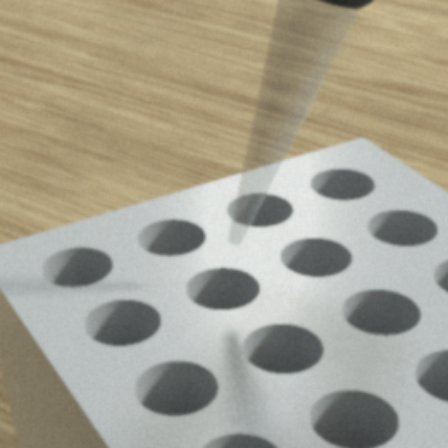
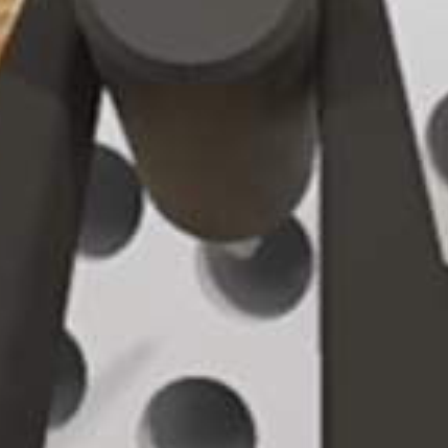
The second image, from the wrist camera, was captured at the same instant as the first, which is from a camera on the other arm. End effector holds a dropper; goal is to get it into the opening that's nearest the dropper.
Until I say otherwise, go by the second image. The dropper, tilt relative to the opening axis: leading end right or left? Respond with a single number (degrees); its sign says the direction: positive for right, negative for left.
-10
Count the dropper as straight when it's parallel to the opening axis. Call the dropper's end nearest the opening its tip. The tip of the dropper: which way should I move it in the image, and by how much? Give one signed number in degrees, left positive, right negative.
-10°
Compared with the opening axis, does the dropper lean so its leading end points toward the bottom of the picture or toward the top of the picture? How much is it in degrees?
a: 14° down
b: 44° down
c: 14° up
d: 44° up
a
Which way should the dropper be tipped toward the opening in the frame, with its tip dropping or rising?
rising
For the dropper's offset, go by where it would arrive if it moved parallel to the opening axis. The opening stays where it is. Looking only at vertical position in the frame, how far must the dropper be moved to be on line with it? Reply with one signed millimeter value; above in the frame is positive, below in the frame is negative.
-2 mm
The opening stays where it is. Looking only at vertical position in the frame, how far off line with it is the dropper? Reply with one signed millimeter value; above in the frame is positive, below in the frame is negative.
+2 mm
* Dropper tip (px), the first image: (234, 242)
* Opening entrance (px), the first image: (222, 288)
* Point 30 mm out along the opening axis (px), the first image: (223, 115)
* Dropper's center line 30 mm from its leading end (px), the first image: (298, 57)
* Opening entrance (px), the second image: (254, 261)
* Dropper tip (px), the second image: (243, 247)
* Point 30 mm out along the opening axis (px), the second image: (182, 289)
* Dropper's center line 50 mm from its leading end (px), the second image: (221, 124)
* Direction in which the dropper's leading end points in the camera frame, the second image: [-0.02, 0.36, 0.93]
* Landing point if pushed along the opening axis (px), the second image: (260, 241)
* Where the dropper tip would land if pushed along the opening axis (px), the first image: (233, 284)
